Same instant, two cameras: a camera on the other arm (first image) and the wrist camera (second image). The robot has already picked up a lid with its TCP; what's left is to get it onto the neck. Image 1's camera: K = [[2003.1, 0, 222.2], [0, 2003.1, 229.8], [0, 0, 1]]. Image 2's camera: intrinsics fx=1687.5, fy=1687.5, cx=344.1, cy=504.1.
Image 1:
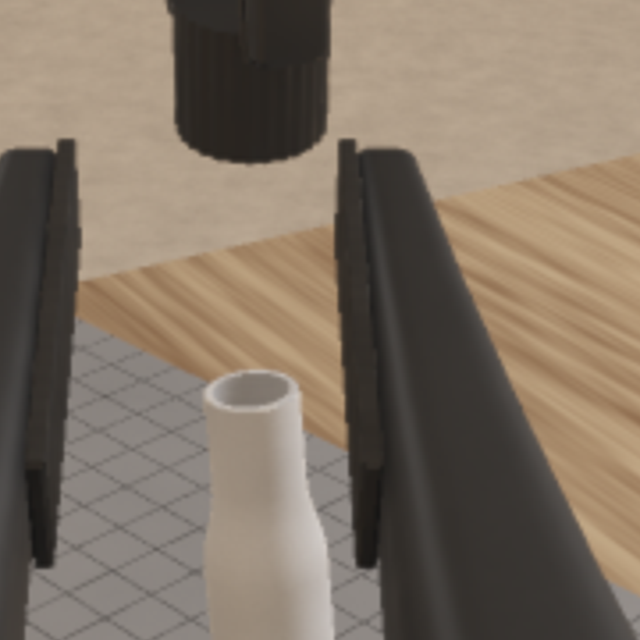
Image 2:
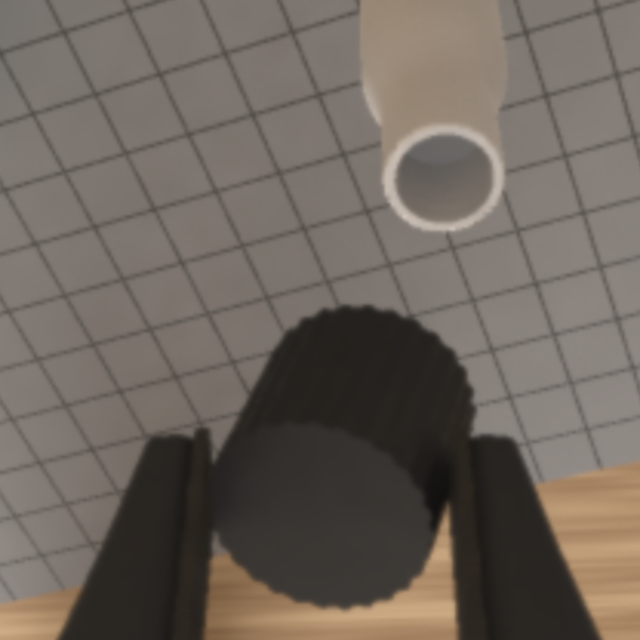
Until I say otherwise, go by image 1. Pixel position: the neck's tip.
[251, 389]

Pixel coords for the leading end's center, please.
[251, 124]

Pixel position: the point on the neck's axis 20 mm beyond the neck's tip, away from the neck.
[240, 260]

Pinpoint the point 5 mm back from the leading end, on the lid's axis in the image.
[251, 91]

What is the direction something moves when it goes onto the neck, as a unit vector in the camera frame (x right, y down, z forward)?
[0.08, 0.93, 0.35]

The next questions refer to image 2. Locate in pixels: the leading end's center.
[370, 397]

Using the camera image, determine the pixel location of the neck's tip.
[444, 179]

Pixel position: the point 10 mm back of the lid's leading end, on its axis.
[343, 459]

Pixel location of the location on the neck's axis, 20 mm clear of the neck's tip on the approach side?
[453, 272]

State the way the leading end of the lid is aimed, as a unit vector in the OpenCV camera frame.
[0.25, -0.60, 0.76]

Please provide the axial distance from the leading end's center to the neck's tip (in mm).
42.4

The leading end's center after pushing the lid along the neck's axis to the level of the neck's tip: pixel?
[365, 177]

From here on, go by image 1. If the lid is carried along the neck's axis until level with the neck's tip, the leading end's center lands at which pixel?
[274, 413]

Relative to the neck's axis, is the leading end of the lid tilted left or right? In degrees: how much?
4.3° left

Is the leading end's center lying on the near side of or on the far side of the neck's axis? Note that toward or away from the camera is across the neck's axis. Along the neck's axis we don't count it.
near side

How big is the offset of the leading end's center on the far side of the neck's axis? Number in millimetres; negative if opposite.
-8.3

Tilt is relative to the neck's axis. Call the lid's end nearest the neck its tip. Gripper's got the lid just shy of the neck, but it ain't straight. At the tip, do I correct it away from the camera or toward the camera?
Toward

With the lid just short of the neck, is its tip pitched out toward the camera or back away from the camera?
Back away from the camera

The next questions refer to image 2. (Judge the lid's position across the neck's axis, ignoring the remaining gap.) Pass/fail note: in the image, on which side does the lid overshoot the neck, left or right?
Left

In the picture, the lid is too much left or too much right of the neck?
Too much left
